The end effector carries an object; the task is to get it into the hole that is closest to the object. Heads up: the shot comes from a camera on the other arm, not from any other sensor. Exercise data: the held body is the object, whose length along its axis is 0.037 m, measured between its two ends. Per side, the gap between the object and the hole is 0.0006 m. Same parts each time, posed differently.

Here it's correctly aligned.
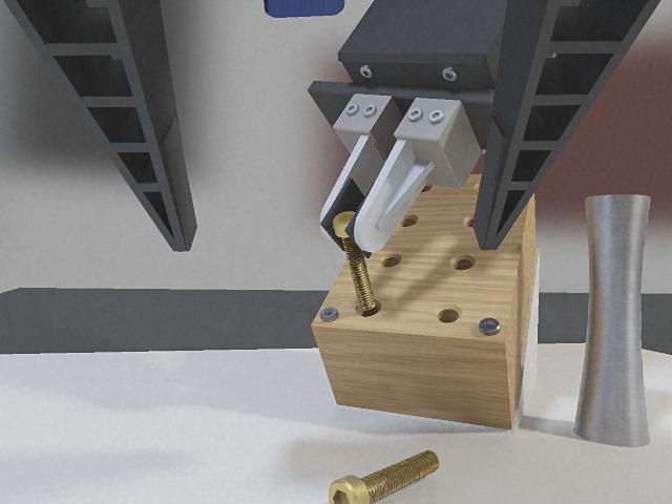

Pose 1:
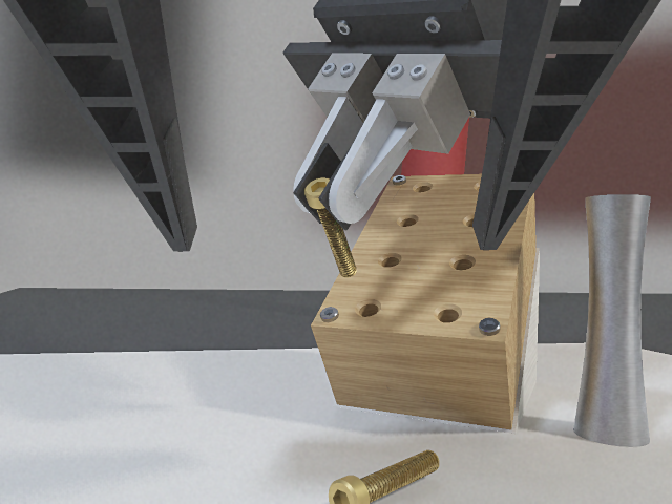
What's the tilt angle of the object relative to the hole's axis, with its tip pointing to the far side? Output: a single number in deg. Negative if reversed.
10
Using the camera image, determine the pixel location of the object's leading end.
(348, 271)
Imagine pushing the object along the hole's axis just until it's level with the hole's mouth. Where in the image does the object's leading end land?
(359, 314)
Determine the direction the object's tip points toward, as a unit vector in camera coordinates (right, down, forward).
[0.25, 0.69, 0.68]

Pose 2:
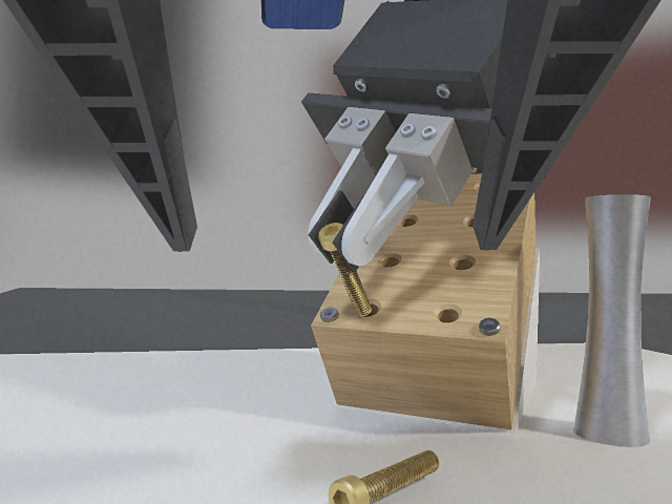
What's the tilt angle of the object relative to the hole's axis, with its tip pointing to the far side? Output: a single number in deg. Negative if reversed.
3
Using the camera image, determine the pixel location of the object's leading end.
(363, 311)
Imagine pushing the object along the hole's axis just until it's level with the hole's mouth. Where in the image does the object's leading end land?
(364, 312)
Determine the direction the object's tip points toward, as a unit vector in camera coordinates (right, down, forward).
[0.31, 0.75, 0.59]
